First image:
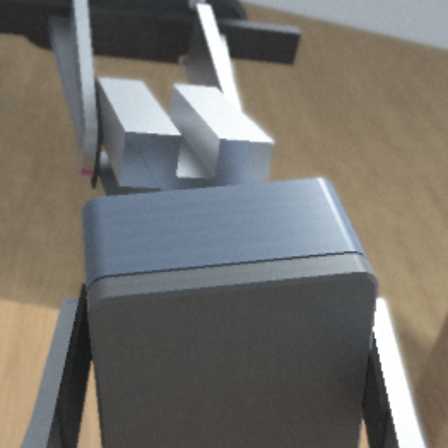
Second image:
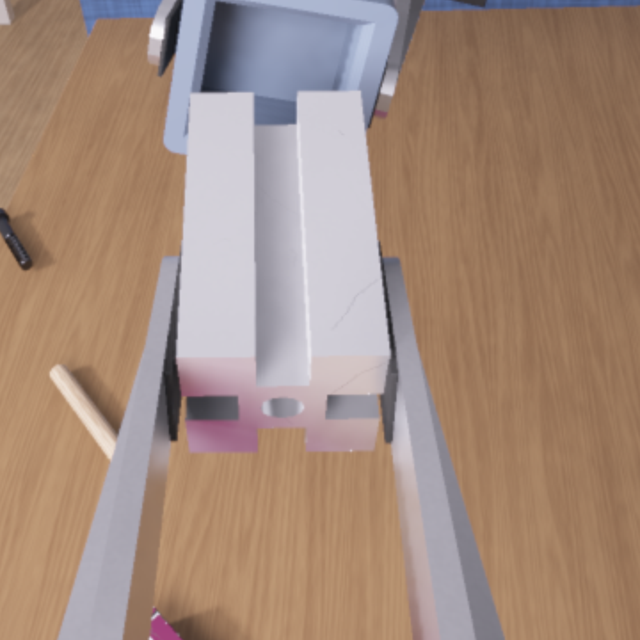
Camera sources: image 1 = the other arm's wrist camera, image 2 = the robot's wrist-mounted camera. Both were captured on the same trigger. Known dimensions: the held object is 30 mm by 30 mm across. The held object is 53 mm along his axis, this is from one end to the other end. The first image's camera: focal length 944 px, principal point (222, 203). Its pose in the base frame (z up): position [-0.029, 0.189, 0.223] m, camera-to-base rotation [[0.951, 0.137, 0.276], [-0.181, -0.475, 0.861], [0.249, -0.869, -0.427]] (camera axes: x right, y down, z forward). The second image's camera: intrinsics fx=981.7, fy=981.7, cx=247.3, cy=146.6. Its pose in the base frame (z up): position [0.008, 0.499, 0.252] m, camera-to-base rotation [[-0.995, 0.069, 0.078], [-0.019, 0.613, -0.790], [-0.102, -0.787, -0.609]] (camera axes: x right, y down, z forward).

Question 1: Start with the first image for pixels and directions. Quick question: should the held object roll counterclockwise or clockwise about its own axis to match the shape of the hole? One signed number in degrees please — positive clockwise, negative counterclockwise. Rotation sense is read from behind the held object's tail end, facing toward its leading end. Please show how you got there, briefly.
Across its leading end, its midline runs from (117, 204) to (262, 212)
Matched to the hole, that would run from (117, 218) to (263, 200)
So it's rolled about 11° counterclockwise
Final answer: +11

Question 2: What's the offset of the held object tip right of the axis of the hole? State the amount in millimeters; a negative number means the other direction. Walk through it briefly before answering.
Leading end at (191, 208), hole at (210, 288)
Gap along the axis ≈ 25.8 mm
Pushed straight in, it lands at (210, 288)
Its miss has a component of 0.1 px right
Scale that way ≈ 5.59 px/mm
Offset = 0.1 / 5.59 = 0.0 mm
Final answer: 0.0

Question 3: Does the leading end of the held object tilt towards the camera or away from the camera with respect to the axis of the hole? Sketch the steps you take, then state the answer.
Leading end at (191, 208)
50 mm back along its center line: (152, 143)
If it were straight, that would be at (164, 96)
The difference has a component of 40.3 px away from the camera
At about 3.55 px/mm, that's 40.3 / 3.55 = 11.4 mm
Its tail end leans asin(11.4 / 50) = 13° that way, so its leading end points towards the camera
Final answer: towards

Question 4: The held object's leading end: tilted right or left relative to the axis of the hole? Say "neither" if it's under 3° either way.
right

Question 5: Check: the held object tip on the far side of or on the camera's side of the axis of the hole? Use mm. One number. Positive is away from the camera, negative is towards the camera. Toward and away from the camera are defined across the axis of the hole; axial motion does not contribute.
0.0
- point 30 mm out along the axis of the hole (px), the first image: (188, 197)
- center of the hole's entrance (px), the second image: (275, 82)
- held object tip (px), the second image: (275, 149)
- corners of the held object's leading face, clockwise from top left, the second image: (190, 93), (360, 90), (350, 199), (199, 201)
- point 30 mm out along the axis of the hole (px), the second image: (275, 162)
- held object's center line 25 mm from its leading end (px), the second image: (278, 257)
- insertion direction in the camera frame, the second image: [0.03, -0.54, 0.84]
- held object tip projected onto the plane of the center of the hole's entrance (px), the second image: (275, 82)
